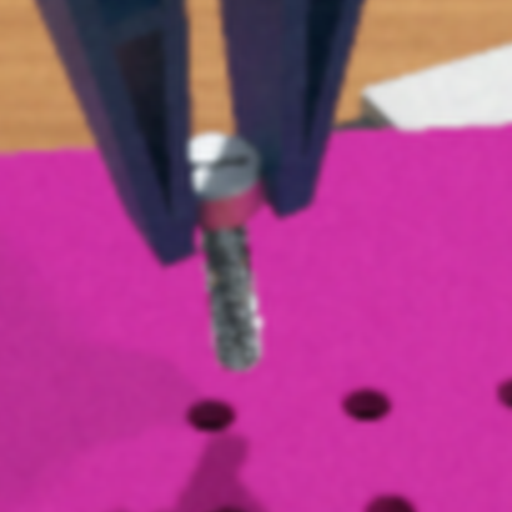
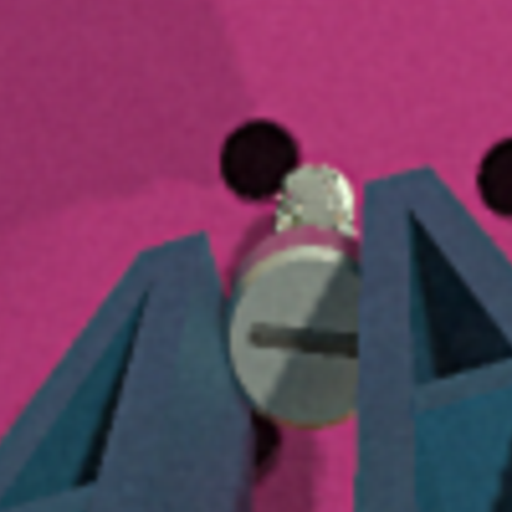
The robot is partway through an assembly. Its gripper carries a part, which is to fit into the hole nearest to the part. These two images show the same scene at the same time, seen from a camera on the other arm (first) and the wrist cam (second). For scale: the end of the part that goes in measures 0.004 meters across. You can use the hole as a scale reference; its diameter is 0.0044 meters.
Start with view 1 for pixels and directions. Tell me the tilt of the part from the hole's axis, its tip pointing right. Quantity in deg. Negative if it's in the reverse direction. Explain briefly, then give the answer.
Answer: Tip at [238, 356]
20 mm back along its center line: [218, 183]
If it were straight, that would be at [236, 165]
The difference has a component of 19.0 px left
At about 12.49 px/mm, that's 19.0 / 12.49 = 1.5 mm
Its rear end leans asin(1.5 / 20) = 4° that way, so its tip points right
Answer: 4

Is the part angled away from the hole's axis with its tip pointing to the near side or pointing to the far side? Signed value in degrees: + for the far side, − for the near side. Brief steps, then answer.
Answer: If it were straight, the part would be seen about 50° from end-on
It's seen about 44° from end-on
Its rear end leans 50 - 44 = 6° to the near side, so its tip points to the far side
Answer: 6
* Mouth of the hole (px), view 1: [210, 414]
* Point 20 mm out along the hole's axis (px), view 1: [207, 232]
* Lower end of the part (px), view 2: [314, 203]
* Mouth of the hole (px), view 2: [259, 164]
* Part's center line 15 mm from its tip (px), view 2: [311, 291]
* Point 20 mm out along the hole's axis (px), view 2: [286, 229]
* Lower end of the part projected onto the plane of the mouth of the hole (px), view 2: [304, 181]
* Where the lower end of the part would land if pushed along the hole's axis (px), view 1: [238, 418]

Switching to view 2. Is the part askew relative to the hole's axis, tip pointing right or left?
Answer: Right

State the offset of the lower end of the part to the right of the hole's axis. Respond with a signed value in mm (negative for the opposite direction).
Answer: 2.4

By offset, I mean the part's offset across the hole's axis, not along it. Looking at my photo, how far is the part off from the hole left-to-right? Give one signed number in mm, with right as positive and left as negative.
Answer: +2.4 mm
